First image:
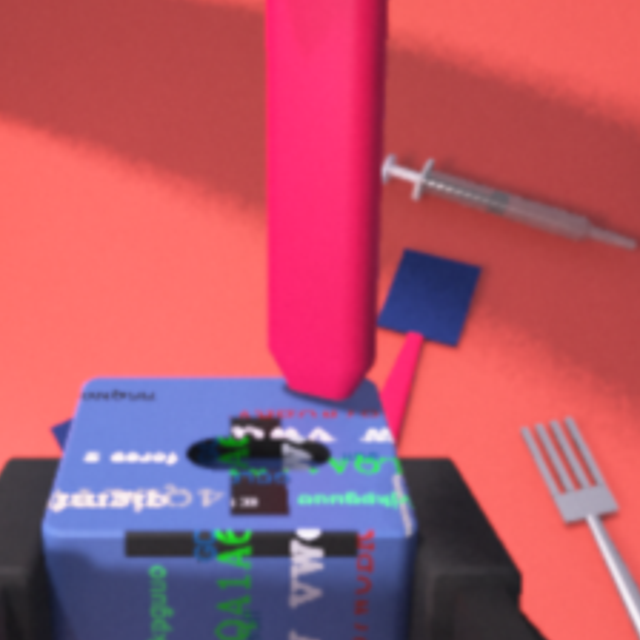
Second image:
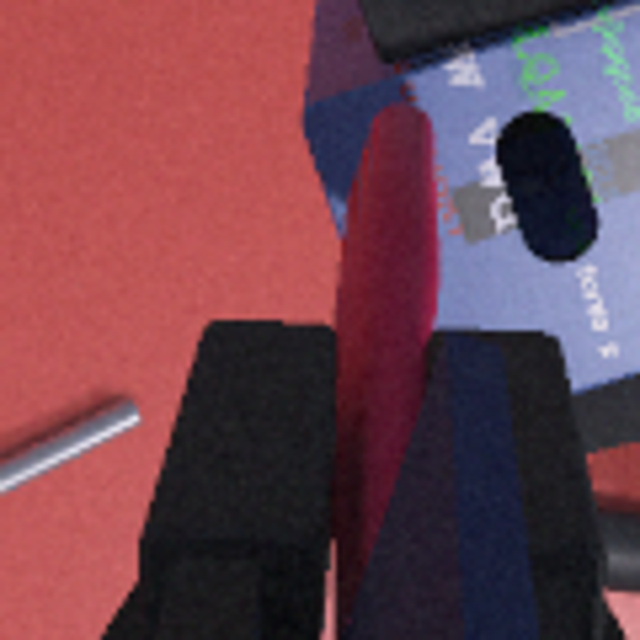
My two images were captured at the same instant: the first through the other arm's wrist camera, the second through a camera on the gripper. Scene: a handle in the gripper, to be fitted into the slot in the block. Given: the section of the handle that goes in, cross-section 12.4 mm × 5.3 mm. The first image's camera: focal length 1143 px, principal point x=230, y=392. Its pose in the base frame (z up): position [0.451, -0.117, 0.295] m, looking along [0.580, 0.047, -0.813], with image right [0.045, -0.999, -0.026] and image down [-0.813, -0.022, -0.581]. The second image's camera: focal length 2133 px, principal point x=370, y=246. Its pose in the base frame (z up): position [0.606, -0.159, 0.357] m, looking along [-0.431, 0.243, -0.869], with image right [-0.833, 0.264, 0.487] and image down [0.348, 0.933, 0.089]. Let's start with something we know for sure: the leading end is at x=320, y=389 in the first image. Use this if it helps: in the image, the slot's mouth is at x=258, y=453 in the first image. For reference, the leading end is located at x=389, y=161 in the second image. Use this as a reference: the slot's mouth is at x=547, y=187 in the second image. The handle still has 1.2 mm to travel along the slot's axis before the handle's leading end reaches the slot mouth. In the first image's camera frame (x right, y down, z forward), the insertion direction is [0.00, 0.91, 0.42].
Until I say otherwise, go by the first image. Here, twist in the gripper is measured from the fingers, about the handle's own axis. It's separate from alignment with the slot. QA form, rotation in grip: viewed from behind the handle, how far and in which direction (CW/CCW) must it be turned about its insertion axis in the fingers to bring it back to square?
15° CCW
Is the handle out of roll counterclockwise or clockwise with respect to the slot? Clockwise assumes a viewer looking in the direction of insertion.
Clockwise
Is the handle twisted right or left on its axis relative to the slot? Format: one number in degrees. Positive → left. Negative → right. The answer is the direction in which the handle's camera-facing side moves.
36
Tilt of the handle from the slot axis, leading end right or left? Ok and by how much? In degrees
Right, 1 degree
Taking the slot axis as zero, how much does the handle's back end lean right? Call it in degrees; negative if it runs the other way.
-1
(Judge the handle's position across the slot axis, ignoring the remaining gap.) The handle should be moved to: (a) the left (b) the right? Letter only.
a
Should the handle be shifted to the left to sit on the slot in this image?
Yes
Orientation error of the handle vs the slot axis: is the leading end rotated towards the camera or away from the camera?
Towards
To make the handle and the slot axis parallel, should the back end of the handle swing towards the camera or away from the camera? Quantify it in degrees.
Towards, 2 degrees
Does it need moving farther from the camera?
No.
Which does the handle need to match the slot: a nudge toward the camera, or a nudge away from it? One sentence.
It needs a nudge toward the camera.
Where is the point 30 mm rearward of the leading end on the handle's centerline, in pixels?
x=325, y=102
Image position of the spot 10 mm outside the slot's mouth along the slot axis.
x=259, y=358
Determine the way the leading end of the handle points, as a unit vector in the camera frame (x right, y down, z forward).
[0.02, 0.92, 0.39]
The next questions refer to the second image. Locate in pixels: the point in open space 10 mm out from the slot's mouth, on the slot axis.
x=558, y=214
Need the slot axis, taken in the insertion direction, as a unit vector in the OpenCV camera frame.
[-0.01, -0.25, 0.97]
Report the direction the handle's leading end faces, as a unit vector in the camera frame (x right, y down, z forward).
[0.02, -0.27, 0.96]
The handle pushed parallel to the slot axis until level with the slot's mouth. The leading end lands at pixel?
x=389, y=158
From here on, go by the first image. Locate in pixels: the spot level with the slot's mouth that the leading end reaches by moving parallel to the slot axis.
x=320, y=399
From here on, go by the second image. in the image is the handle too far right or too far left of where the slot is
too far left
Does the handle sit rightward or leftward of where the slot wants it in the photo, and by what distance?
Leftward, 14 mm
